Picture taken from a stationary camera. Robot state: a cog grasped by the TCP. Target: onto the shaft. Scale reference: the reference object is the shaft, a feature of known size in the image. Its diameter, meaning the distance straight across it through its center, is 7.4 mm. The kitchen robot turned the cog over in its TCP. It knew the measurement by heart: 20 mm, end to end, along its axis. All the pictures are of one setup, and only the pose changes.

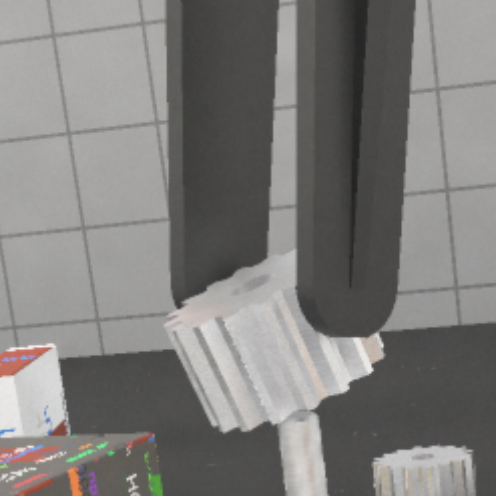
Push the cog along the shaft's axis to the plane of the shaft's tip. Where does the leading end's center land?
(301, 415)

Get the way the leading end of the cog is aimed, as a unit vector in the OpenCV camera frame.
[0.39, 0.85, 0.37]

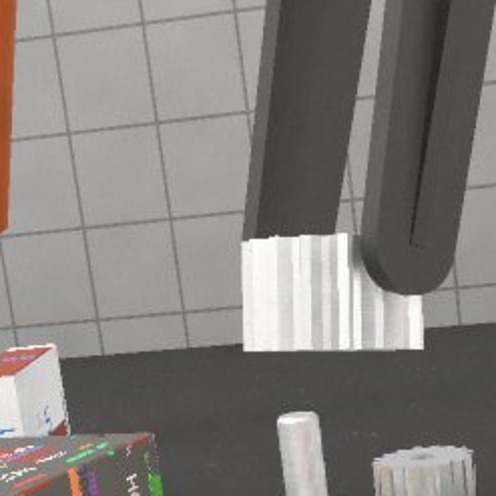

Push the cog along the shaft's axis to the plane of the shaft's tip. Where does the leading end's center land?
(339, 397)

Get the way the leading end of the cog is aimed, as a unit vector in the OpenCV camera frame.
[0.01, 0.99, 0.10]

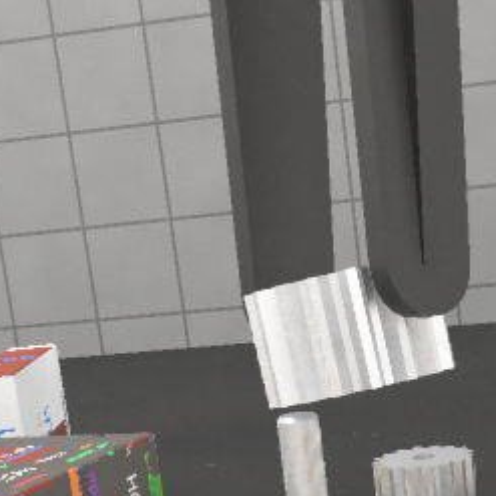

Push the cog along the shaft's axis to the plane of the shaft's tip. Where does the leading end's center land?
(365, 411)

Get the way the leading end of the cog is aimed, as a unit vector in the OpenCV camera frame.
[0.22, 0.97, 0.13]

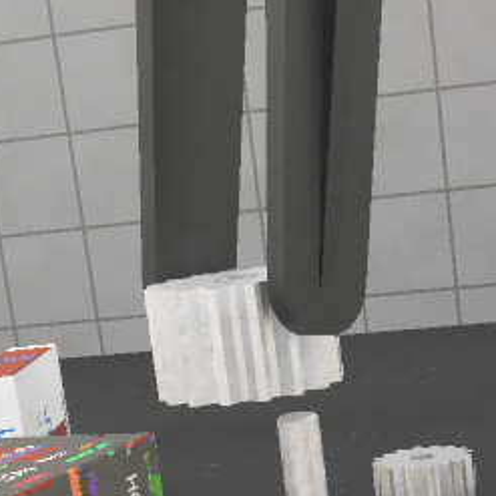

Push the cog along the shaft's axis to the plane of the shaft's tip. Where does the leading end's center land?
(255, 416)

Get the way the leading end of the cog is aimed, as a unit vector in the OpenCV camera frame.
[0.11, 0.96, 0.25]

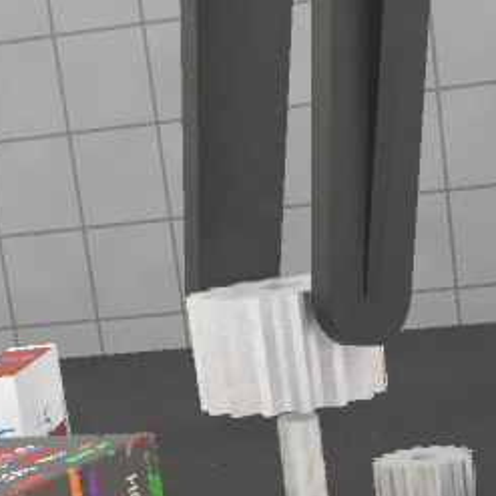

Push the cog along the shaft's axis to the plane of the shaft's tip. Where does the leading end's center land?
(297, 415)

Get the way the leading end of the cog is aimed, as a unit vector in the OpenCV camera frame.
[0.11, 0.96, 0.25]

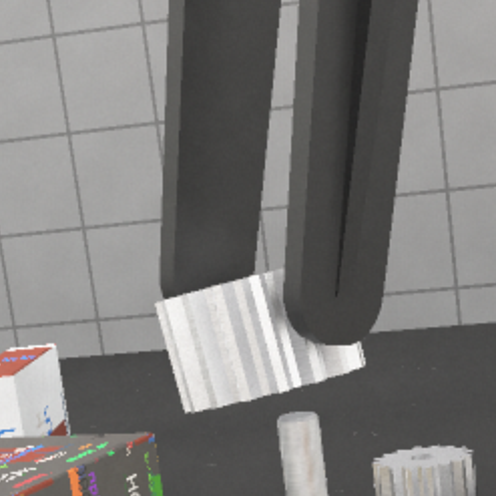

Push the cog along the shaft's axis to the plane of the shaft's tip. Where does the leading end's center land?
(279, 415)

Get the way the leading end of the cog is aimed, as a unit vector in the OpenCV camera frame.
[0.25, 0.96, 0.15]

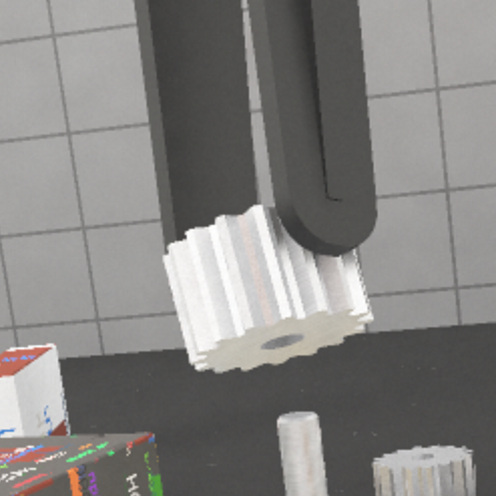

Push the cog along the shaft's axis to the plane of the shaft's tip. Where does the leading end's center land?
(291, 414)

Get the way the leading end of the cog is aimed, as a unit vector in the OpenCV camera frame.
[0.26, 0.96, -0.10]

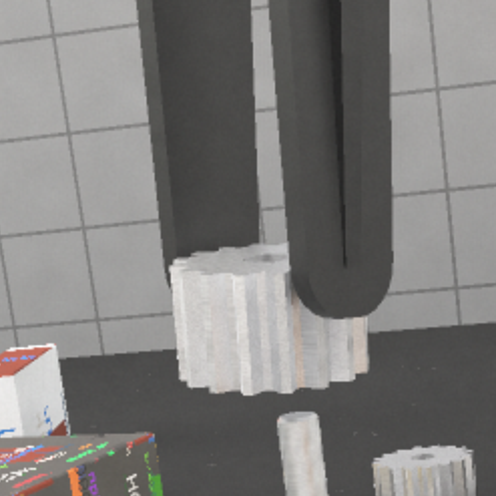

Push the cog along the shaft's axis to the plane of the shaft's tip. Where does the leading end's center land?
(281, 419)

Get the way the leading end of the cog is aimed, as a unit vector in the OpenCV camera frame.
[0.05, 0.94, 0.33]
